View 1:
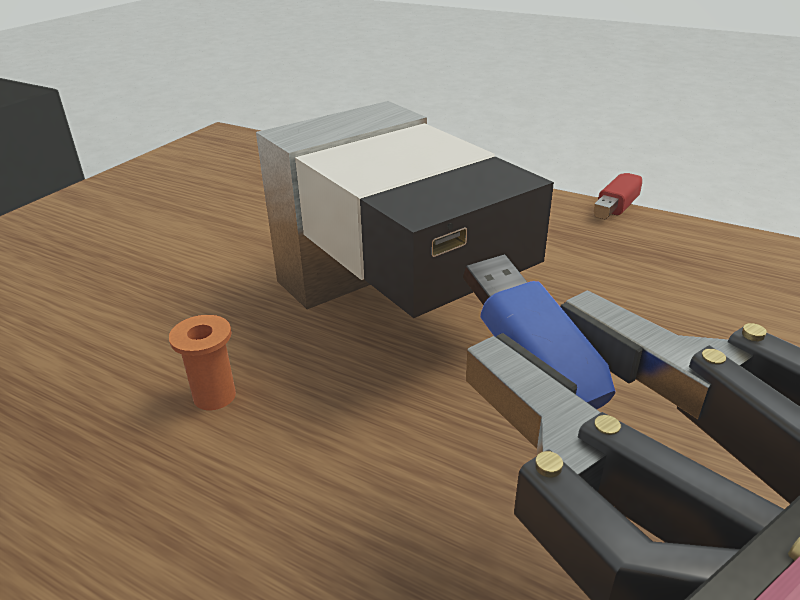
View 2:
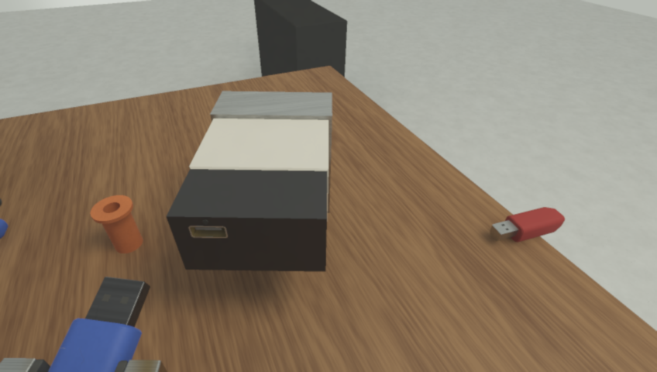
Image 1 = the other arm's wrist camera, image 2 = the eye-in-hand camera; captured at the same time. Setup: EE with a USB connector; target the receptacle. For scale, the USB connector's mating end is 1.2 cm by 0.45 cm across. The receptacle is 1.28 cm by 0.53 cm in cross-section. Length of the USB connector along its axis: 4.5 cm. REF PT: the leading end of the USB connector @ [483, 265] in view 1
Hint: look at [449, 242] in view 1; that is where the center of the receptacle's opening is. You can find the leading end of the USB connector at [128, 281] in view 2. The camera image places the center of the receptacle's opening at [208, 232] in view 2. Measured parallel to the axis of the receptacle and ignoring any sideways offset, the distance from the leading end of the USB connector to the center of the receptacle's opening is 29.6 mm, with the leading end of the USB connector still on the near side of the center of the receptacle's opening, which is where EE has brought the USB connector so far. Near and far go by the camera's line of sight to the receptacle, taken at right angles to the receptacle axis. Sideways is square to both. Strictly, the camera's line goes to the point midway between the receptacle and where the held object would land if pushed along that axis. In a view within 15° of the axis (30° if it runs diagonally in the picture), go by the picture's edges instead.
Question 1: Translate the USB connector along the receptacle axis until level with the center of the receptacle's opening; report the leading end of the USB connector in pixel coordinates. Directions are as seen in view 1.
[414, 222]
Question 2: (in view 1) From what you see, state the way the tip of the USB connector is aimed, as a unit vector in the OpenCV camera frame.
[-0.46, -0.71, 0.53]
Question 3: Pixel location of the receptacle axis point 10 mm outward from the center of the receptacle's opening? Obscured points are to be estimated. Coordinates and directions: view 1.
[471, 255]
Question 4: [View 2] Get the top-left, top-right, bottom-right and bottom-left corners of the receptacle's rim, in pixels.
[189, 226], [224, 227], [226, 237], [192, 236]
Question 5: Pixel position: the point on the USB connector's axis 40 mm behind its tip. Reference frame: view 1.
[579, 388]
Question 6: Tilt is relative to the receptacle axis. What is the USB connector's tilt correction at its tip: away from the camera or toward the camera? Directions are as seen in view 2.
The tip needs 18.6° away from the camera.
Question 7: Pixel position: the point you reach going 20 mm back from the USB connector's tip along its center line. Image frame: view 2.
[95, 357]
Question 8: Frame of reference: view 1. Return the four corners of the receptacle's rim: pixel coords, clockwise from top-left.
[433, 240], [466, 228], [465, 243], [432, 256]
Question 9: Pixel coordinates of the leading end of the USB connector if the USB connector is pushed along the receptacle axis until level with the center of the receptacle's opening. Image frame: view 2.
[164, 210]
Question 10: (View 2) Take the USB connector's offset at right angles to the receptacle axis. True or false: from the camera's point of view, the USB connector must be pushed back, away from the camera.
True
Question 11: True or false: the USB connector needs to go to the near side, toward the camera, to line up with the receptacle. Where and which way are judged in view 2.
False
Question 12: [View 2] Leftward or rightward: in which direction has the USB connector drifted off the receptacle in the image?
Leftward
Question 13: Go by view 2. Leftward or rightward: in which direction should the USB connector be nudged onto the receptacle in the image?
Rightward
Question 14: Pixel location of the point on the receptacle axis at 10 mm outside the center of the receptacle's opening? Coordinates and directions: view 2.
[200, 253]
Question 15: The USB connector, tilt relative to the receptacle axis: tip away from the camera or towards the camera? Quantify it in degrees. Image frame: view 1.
Towards, 6.7 degrees
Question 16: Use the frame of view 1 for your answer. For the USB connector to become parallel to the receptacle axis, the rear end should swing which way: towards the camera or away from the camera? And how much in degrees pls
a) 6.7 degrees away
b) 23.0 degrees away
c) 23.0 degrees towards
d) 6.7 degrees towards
d
